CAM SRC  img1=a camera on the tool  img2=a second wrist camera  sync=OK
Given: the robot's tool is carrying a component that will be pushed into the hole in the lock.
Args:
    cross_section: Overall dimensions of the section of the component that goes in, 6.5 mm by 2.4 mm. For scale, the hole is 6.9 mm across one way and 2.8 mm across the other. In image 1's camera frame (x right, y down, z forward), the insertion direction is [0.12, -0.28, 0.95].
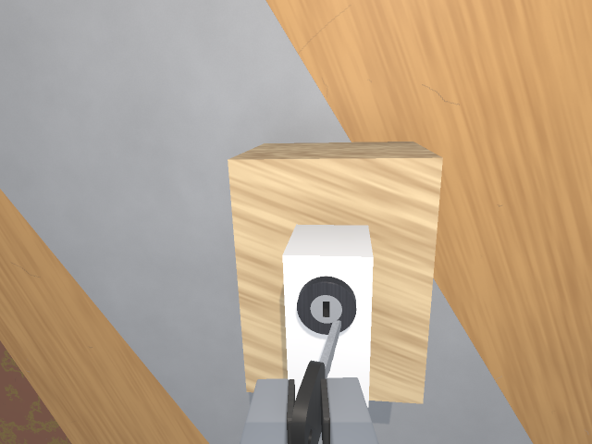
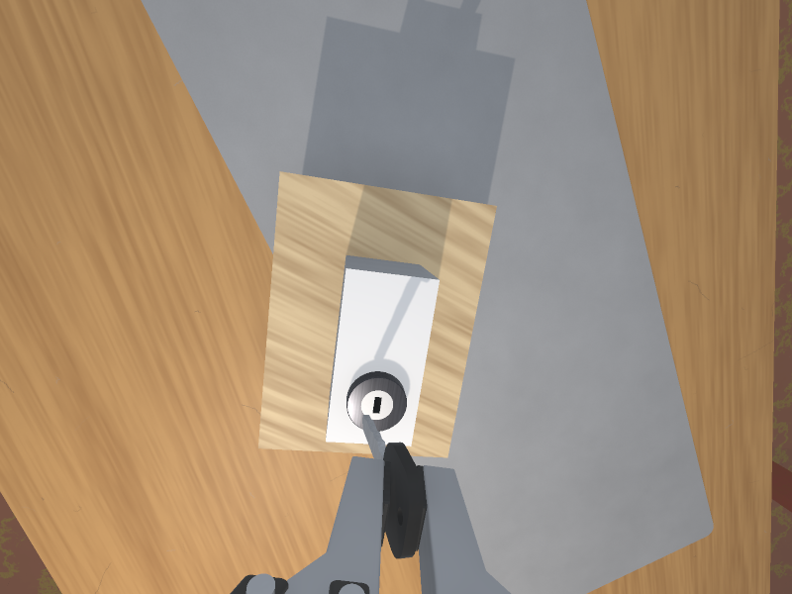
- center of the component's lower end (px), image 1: (338, 323)
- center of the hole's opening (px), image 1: (326, 309)
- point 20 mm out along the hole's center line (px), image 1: (322, 339)
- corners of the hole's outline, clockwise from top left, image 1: (322, 301), (329, 301), (329, 317), (322, 316)
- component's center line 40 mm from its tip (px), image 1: (311, 408)
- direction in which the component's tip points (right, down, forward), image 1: [0.26, -0.32, 0.91]
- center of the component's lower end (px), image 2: (365, 417)
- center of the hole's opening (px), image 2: (377, 405)
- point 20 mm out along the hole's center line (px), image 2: (381, 434)
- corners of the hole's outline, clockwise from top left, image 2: (374, 396), (382, 397), (379, 413), (372, 413)
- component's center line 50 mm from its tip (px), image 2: (408, 519)
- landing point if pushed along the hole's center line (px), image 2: (364, 404)
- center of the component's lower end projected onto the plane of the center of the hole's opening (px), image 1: (338, 309)
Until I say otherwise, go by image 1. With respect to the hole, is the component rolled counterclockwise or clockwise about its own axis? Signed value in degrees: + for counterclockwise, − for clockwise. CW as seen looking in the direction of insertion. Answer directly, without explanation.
0
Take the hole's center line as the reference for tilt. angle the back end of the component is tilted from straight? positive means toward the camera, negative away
-3°
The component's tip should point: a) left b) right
a
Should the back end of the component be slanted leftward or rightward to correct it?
It should be slanted rightward.
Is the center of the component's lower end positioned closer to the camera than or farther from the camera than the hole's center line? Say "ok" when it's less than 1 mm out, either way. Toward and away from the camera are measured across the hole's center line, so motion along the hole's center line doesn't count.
ok
